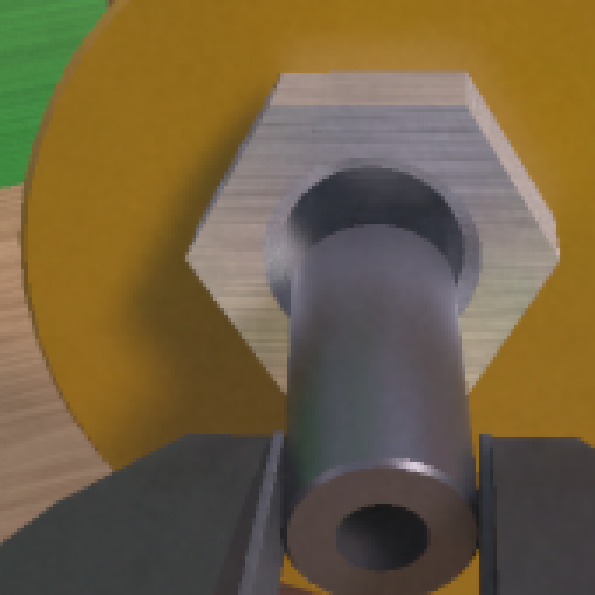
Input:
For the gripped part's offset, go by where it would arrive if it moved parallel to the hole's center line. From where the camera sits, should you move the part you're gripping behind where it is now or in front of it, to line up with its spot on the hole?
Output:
In front
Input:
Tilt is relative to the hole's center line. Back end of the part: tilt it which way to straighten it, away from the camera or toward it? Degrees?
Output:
Toward the camera, 7°
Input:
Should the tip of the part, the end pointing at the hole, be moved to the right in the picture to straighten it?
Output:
Yes
